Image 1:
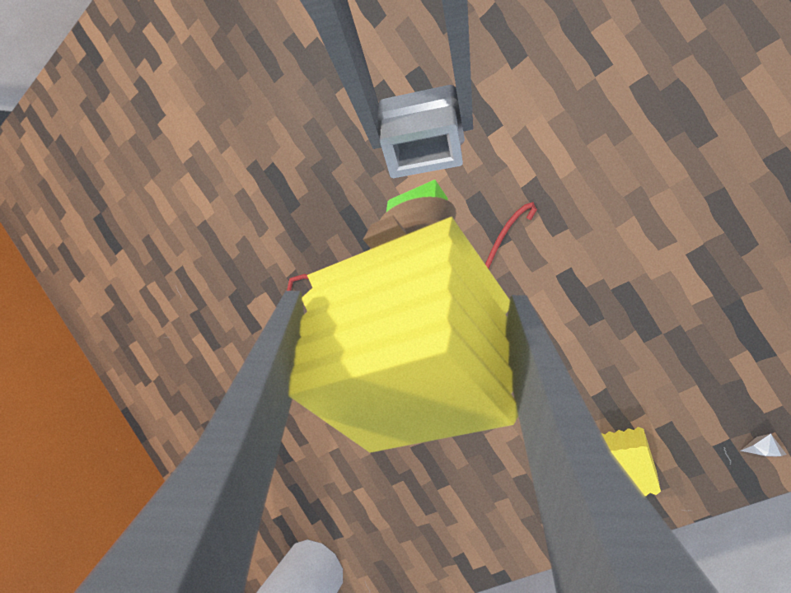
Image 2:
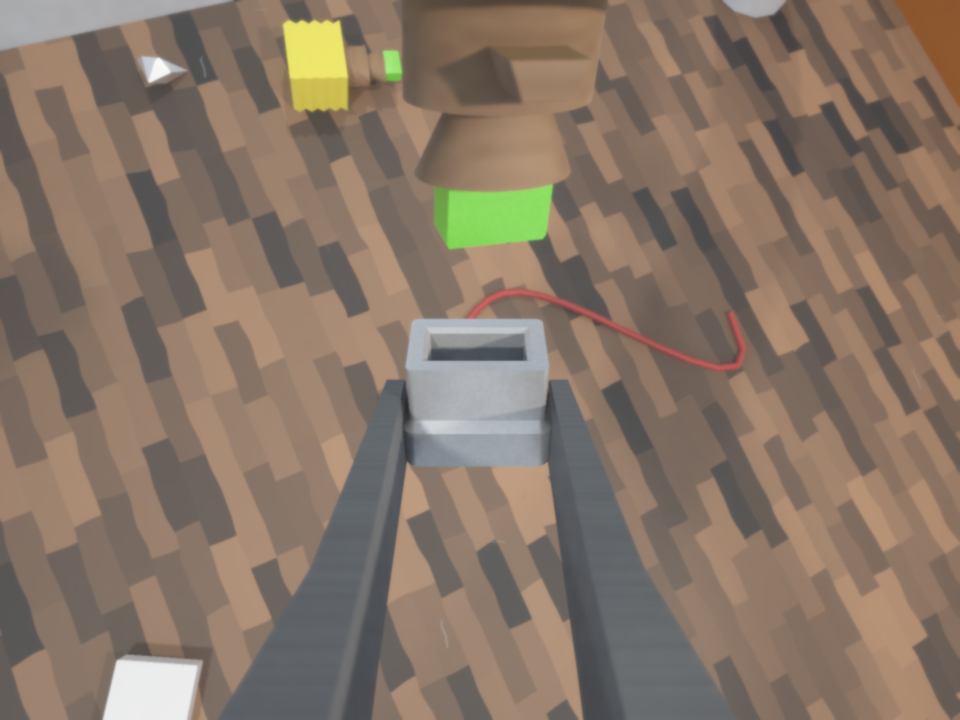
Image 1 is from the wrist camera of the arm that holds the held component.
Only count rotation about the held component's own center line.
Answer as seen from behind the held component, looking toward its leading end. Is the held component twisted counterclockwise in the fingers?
Yes
